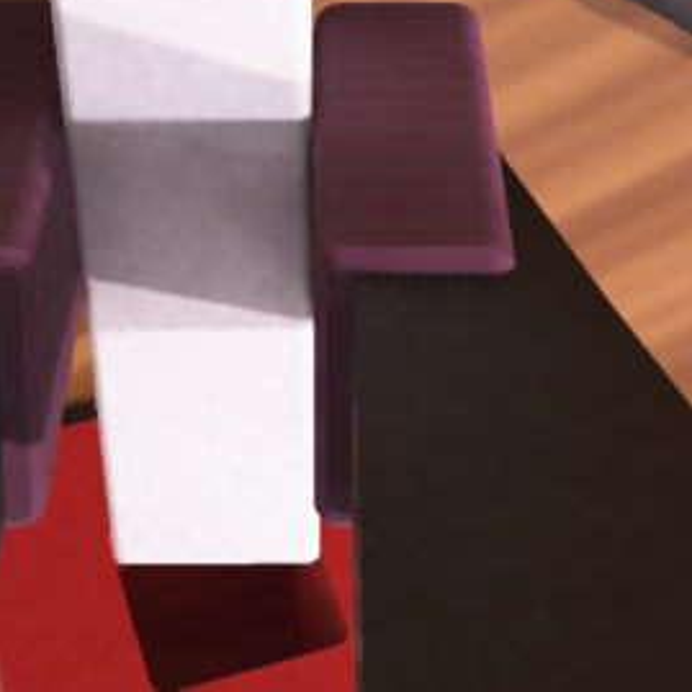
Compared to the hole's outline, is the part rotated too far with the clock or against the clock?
with
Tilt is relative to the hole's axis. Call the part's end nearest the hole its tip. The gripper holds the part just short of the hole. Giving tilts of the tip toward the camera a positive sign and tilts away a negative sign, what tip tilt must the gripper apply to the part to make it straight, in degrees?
-2°
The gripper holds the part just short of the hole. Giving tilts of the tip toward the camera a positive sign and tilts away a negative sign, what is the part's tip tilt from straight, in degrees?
+2°
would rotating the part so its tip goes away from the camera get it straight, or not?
yes
